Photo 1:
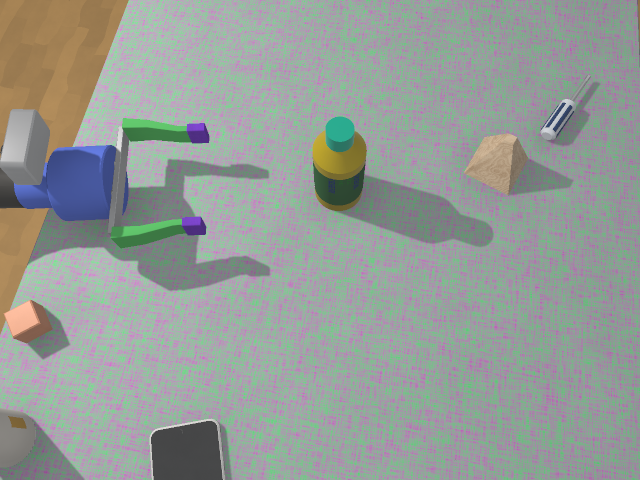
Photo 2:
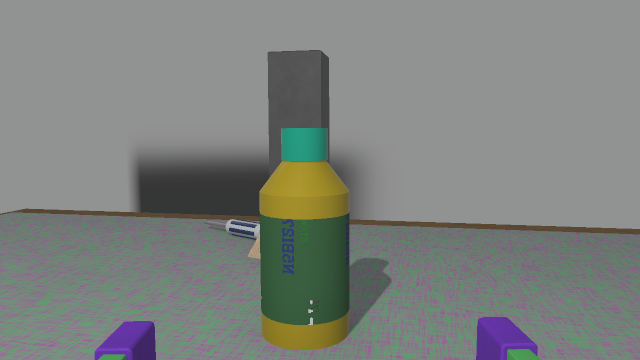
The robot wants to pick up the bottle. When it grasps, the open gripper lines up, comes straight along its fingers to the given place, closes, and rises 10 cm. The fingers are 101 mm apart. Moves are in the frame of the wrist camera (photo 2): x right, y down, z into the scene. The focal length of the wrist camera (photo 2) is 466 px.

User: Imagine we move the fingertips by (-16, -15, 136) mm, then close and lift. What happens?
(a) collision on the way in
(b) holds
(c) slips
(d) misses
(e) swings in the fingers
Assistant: b
